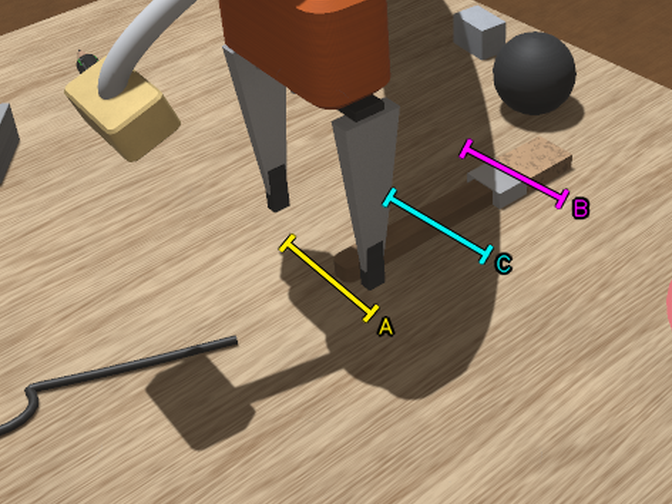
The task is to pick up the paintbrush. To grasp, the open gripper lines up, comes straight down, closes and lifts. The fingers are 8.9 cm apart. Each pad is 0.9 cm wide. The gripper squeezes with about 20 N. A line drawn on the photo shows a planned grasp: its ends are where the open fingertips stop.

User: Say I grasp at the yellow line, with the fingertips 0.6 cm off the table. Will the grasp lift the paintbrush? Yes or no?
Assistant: No
